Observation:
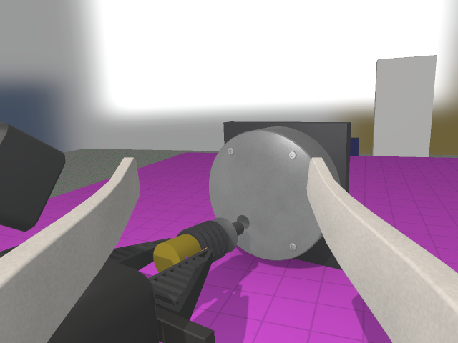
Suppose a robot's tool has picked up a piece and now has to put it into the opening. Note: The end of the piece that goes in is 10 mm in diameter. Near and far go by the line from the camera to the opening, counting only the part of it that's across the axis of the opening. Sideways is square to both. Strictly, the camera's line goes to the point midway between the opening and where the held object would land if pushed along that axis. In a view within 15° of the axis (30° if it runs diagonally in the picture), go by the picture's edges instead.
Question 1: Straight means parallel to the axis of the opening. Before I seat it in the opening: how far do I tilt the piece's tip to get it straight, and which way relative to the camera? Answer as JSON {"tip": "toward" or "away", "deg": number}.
{"tip": "toward", "deg": 2.4}

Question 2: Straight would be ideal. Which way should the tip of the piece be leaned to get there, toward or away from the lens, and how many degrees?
Toward the lens, 2.4°

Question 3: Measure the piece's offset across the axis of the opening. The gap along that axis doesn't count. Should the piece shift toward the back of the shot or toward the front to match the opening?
Toward the back

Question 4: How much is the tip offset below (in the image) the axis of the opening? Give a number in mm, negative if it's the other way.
1.9

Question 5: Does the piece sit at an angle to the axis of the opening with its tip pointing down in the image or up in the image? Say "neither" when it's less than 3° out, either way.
Down
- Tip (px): (238, 227)
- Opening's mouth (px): (243, 222)
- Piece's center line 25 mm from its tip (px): (218, 237)
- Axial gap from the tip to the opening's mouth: 12.2 mm
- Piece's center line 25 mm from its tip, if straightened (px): (218, 240)
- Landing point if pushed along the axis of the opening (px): (247, 222)
